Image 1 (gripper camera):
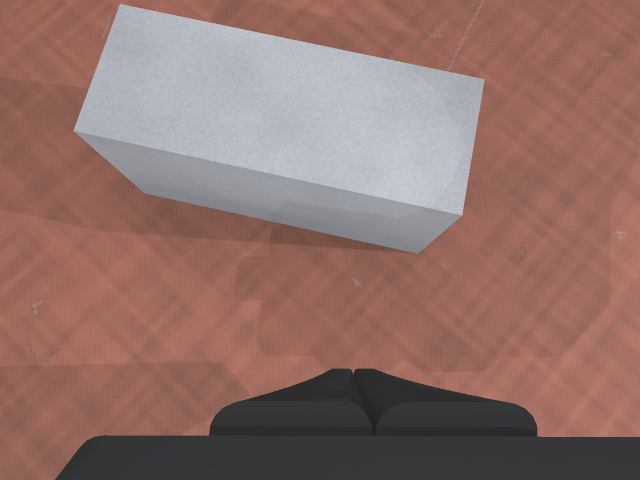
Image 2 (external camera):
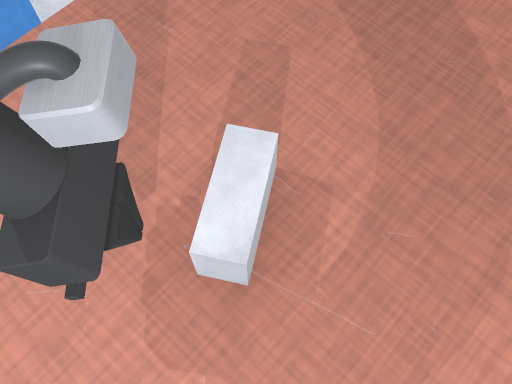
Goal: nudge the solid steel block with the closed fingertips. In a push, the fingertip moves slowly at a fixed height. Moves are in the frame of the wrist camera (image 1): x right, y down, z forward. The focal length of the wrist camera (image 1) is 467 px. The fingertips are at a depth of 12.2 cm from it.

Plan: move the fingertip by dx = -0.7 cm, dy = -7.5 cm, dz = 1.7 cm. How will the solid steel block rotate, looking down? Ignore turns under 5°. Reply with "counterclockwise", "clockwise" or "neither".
counterclockwise
